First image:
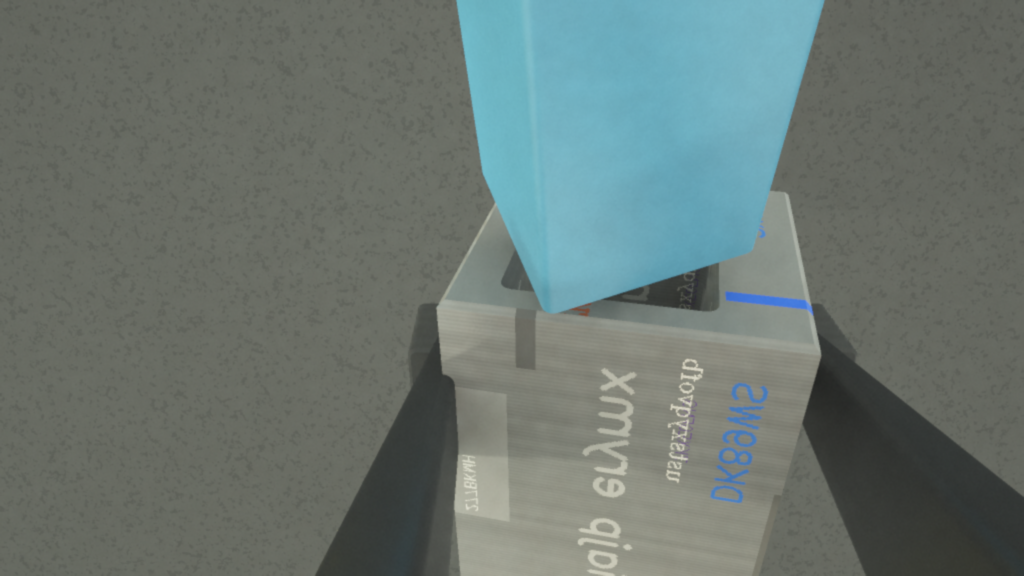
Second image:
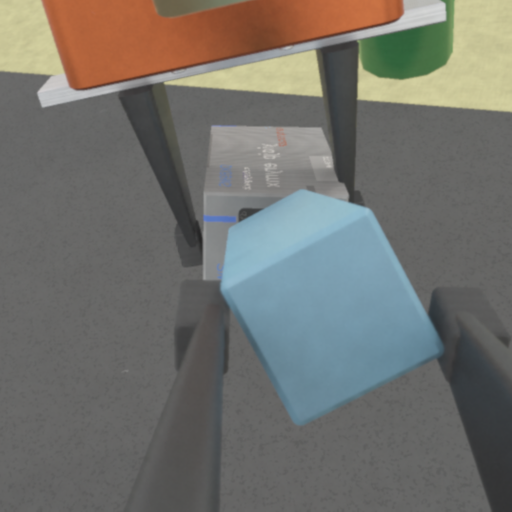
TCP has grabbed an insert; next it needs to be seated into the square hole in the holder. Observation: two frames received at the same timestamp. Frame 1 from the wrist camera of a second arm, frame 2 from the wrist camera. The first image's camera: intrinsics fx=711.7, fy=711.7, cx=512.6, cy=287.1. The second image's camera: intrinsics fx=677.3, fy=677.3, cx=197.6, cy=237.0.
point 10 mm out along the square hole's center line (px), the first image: [621, 185]
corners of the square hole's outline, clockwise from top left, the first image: [539, 194], [717, 210], [719, 313], [497, 287]
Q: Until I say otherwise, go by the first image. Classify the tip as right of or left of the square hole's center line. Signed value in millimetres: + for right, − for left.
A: -1.5
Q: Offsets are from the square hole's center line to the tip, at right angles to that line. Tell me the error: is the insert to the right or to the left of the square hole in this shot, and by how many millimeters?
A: To the left, 1.5 millimeters
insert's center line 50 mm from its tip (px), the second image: [299, 267]
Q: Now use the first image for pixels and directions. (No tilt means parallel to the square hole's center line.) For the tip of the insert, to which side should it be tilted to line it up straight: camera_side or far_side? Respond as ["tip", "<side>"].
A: ["tip", "camera_side"]
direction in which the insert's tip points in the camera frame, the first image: [0.08, 0.61, 0.79]
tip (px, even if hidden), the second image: [285, 246]
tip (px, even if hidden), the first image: [609, 211]
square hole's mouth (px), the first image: [617, 245]
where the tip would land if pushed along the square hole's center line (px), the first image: [605, 260]
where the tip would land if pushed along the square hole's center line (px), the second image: [284, 235]
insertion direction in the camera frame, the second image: [0.05, -0.42, 0.90]
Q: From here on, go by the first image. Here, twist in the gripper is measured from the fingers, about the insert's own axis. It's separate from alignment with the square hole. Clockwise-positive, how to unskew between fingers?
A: +30°
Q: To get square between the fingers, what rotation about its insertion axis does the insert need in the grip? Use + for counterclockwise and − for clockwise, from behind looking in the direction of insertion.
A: -30°
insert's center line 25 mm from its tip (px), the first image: [615, 56]
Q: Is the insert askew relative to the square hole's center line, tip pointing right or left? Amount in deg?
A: right, 1°
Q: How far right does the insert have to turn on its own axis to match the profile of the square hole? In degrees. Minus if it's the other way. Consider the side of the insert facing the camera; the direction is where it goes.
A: -30
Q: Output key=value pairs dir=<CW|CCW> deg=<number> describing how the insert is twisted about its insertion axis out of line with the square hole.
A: dir=CCW deg=30
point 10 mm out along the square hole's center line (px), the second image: [281, 261]
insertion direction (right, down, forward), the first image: [0.01, 0.84, 0.55]
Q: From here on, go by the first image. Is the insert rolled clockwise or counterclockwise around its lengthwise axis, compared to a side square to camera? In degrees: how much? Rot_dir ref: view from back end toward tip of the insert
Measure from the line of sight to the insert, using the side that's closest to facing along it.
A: counterclockwise, 24°
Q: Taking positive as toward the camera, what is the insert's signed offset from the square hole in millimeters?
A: +4.6 mm
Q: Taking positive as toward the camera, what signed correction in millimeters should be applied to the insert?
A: -4.6 mm
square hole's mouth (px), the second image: [279, 248]
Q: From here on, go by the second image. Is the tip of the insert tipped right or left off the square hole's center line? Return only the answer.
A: left
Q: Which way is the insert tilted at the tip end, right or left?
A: Left
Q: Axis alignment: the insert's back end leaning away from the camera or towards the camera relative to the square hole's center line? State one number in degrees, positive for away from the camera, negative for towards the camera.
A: -19
